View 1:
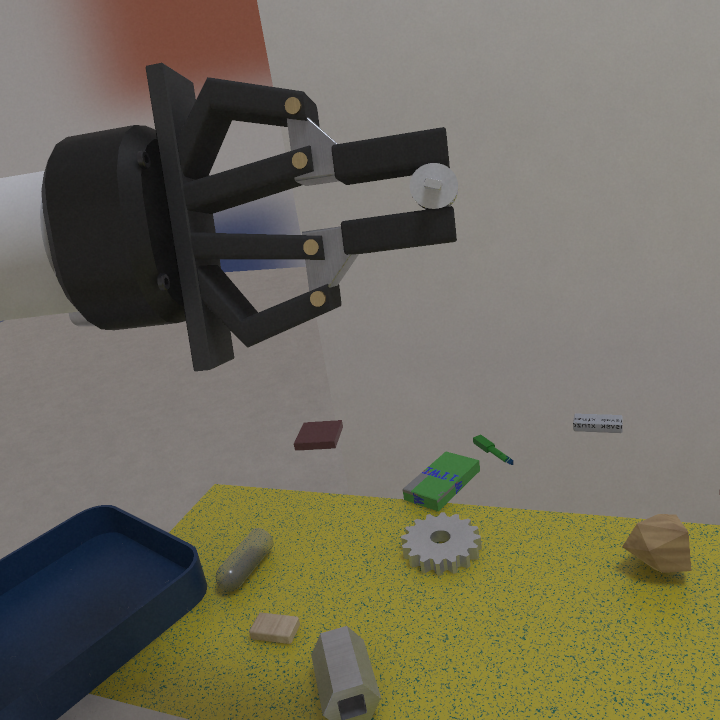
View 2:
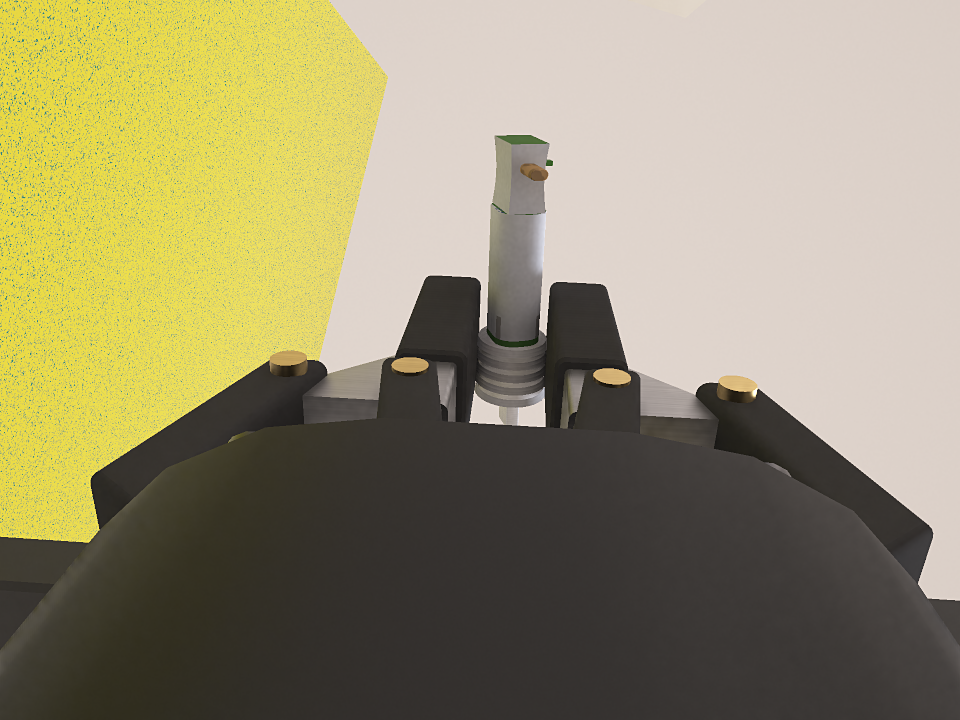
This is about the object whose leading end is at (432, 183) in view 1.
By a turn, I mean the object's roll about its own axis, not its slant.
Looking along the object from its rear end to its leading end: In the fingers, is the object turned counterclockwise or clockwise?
Counterclockwise
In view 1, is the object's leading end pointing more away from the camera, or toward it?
Toward
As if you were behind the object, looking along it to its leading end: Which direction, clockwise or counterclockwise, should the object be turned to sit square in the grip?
Clockwise
